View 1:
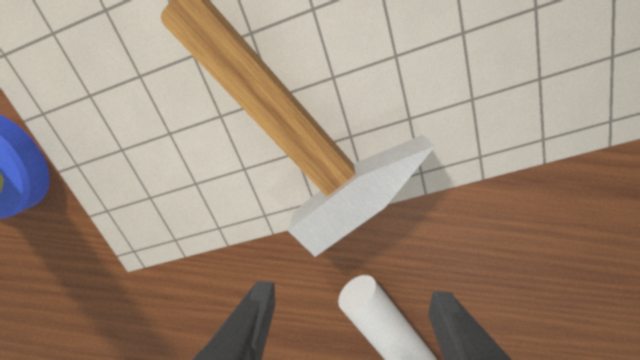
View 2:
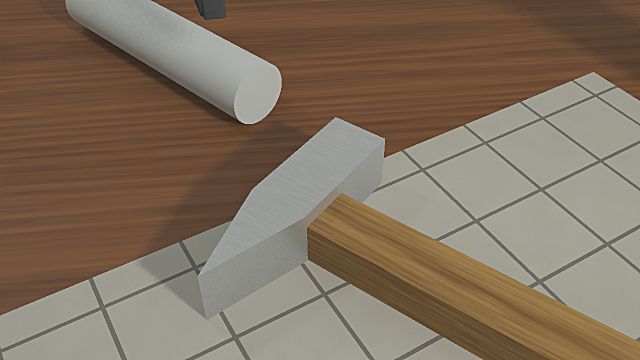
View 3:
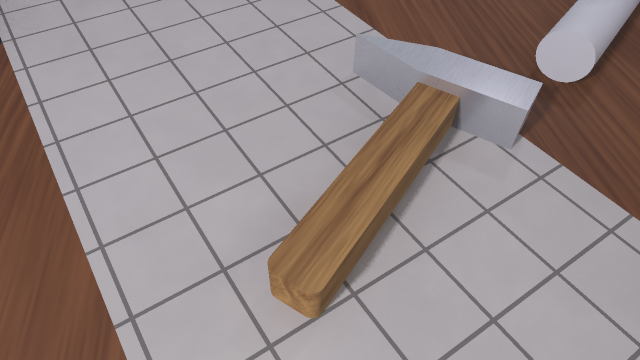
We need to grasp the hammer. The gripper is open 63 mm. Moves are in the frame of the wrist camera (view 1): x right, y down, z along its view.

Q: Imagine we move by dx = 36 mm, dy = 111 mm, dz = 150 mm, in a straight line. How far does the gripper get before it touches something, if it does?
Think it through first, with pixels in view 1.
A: Path of the gripper's tip: (351, 298) to (373, 354)
Height above the table: 127 mm to 29 mm
After 175 mm, a finger hits the rod at (408, 359).
Answer: About 175 mm

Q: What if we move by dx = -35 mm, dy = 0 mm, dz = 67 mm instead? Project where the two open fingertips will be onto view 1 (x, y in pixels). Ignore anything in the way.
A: (236, 253) and (335, 258)

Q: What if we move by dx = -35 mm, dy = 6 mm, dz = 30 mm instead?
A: (216, 282) and (338, 289)
